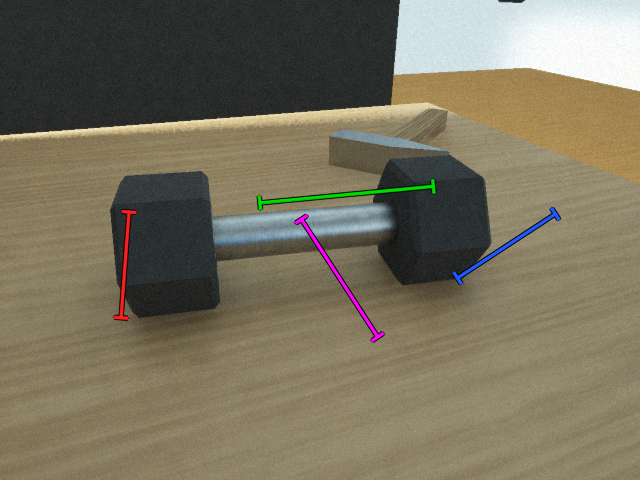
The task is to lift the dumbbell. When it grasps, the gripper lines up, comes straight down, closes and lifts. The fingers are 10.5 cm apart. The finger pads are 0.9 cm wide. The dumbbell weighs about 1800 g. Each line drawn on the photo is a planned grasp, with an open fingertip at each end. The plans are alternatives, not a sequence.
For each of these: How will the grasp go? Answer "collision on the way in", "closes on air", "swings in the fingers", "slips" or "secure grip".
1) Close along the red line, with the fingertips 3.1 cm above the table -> slips
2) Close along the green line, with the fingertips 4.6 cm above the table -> collision on the way in
